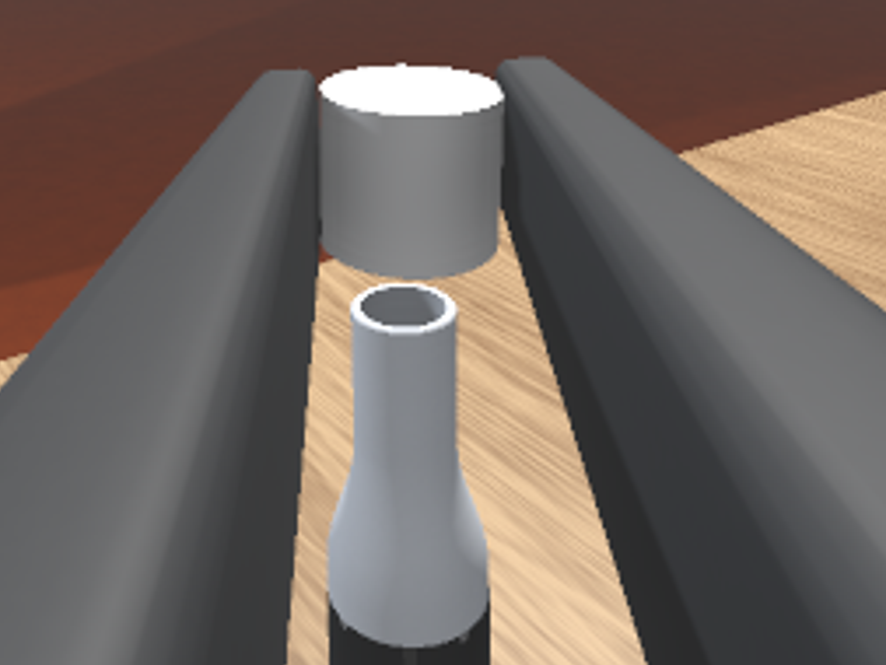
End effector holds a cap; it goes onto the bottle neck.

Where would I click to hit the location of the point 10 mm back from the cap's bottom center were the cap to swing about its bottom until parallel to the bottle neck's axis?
(406, 139)
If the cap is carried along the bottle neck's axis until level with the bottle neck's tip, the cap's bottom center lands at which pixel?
(410, 372)
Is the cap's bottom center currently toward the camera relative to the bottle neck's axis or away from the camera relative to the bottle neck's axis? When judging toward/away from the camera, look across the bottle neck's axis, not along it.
Toward
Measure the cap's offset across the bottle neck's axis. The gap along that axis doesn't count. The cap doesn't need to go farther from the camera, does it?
Yes, it does.
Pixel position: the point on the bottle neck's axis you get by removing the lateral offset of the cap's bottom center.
(401, 189)
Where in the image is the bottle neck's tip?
(403, 306)
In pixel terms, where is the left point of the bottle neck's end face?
(350, 305)
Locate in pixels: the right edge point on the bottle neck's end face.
(456, 306)
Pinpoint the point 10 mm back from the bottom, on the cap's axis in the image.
(410, 139)
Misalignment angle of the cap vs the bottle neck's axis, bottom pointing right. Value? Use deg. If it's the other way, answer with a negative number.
-2
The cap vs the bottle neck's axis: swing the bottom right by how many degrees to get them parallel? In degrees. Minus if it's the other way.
+2
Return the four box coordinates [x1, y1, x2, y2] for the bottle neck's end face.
[351, 282, 456, 332]
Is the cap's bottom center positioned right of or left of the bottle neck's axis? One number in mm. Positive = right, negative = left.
+0.6
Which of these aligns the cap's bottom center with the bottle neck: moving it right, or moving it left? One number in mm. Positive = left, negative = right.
+0.6
